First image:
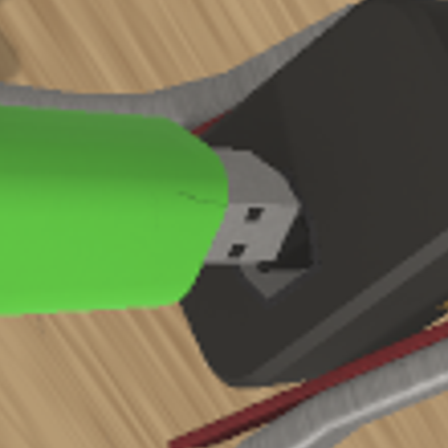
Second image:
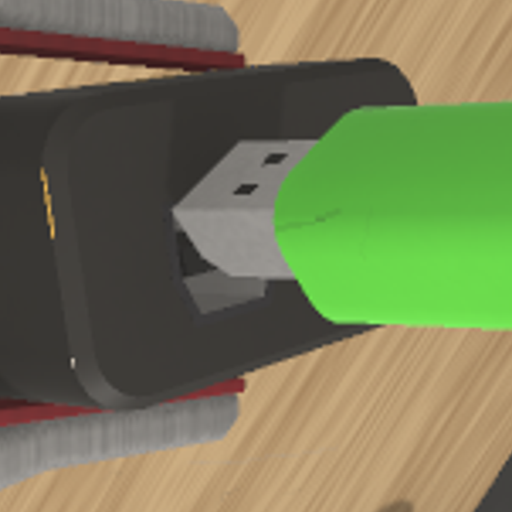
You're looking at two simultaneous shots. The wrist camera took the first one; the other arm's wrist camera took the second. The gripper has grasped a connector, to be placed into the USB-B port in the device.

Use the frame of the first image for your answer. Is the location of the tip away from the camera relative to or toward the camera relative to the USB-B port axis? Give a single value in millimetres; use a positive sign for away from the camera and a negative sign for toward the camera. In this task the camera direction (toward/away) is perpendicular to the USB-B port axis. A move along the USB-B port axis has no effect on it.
+1.1

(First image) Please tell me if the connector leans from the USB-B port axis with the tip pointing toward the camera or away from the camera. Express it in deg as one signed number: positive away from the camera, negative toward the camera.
+2

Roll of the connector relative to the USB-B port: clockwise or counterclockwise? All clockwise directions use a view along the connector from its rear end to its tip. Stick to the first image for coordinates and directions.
Counterclockwise
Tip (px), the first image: (259, 211)
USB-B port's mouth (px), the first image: (272, 243)
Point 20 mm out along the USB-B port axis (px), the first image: (99, 251)
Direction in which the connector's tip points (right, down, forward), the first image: [0.48, 0.01, 0.88]
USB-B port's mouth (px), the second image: (226, 254)
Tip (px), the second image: (228, 214)
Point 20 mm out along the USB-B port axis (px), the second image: (428, 260)
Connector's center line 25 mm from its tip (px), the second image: (496, 214)
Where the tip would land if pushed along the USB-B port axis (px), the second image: (225, 214)
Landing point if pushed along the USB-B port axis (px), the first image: (262, 211)
